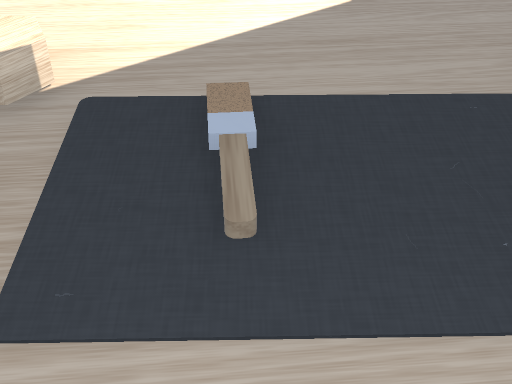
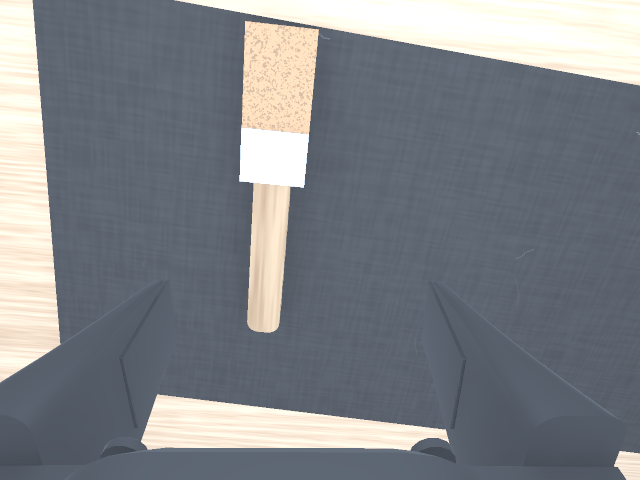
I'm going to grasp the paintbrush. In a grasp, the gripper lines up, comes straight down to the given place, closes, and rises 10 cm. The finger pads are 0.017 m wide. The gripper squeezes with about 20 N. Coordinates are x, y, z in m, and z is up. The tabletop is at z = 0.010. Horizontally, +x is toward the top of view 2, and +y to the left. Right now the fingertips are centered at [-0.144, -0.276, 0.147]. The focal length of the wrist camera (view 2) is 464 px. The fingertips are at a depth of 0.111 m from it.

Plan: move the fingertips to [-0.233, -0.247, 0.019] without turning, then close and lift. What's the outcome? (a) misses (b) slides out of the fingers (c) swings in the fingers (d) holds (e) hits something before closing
d

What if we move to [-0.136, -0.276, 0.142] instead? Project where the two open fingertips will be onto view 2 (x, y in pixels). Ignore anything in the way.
[174, 271] and [423, 272]

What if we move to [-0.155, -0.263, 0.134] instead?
[145, 318] and [364, 319]

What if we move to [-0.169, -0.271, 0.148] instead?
[165, 397] and [397, 397]

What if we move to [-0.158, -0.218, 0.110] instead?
[32, 284] and [218, 285]

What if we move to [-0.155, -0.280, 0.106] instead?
[226, 269] and [409, 270]

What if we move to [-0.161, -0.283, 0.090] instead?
[243, 262] and [407, 263]

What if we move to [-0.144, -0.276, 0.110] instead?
[207, 245] and [399, 246]

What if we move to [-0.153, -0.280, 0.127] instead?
[211, 297] and [421, 298]
